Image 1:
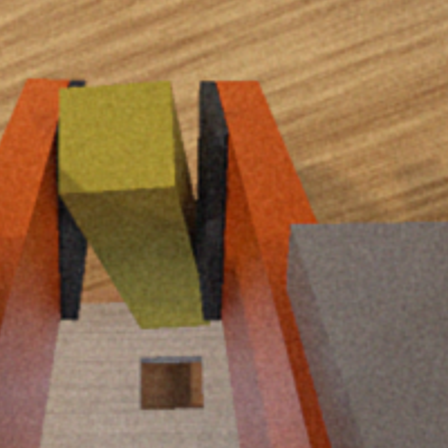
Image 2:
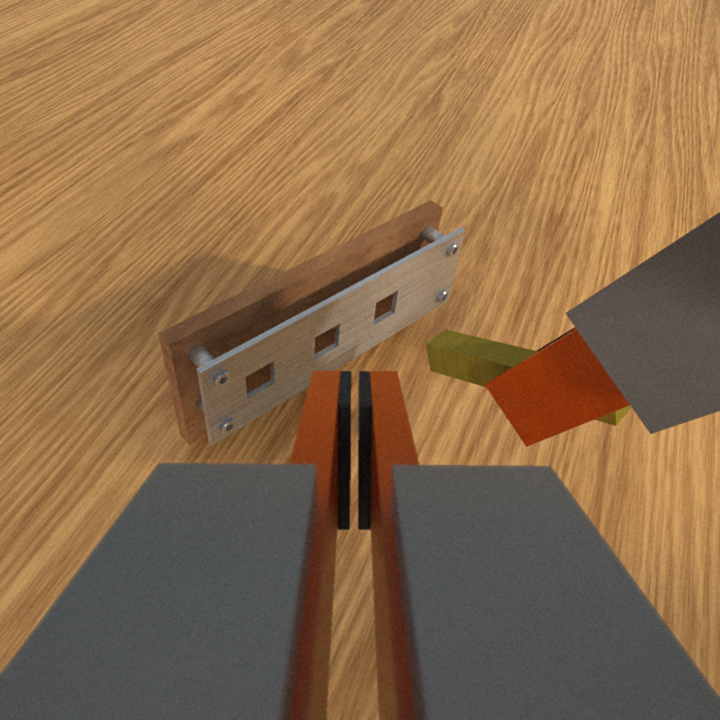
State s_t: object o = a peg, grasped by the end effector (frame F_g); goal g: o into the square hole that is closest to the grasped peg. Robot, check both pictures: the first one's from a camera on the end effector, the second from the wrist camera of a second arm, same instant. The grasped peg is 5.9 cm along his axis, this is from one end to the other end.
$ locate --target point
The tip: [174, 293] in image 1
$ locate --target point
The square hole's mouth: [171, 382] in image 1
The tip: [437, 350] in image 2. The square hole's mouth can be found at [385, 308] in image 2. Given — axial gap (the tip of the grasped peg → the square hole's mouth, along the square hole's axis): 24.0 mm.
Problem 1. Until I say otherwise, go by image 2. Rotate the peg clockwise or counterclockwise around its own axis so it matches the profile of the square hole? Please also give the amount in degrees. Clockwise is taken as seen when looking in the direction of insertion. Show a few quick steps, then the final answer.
Across its tip, its midline runs from [435, 336] to [440, 363]
Matched to the square hole, that would run from [435, 336] to [440, 363]
So it's rolled about 0°
=> 0 degrees

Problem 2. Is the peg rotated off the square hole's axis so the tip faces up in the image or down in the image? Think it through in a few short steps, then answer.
Tip at [437, 350]
20 mm back along its center line: [492, 364]
If it were straight, that would be at [487, 388]
The difference has a component of 21.7 px up in the image
At about 3.45 px/mm, that's 21.7 / 3.45 = 6.3 mm
Its rear end leans asin(6.3 / 20) = 18° that way, so its tip points down in the image
=> down

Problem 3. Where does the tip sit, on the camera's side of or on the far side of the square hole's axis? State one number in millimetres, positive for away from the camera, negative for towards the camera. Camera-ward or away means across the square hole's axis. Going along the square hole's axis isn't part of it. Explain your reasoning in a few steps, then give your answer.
Image 2: tip at [437, 350], square hole at [385, 308]
Image 1: tip at [174, 293], square hole at [171, 382]
Let g be the gap along the axis, d the offset away from image 2's camera, and s the offset downward in image 2
s ≈ 0.5 mm
In image 2 it looks 20.7 mm out along the axis: 0.87 g + 0.49 d = 20.7
In image 1 it looks 0.7 mm across the axis (right is positive): -0.64 d + 0.76 s = 0.7
Solving: g = 24.1 mm, d = -0.5 mm
=> -0.5

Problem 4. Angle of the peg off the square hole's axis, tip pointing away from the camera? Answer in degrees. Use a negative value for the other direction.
15

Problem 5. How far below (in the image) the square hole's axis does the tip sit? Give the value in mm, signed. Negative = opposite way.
0.5

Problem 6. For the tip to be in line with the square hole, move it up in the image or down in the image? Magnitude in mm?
up, 0.5 mm
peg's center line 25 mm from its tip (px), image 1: [156, 245]
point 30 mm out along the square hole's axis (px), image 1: [168, 267]
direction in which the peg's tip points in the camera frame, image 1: [0.12, 0.44, 0.89]
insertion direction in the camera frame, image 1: [0.04, 0.76, 0.65]
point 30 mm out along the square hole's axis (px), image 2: [453, 360]
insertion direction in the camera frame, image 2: [-0.67, -0.57, 0.48]
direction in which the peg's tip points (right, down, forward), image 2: [-0.70, -0.22, 0.68]
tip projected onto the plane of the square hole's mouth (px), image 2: [384, 308]
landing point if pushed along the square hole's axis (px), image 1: [176, 382]

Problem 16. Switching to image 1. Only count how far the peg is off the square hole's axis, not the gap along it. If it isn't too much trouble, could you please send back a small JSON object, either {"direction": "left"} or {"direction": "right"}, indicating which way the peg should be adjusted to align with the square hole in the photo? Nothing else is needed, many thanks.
{"direction": "left"}

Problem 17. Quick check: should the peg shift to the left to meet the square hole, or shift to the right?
It should shift to the left.
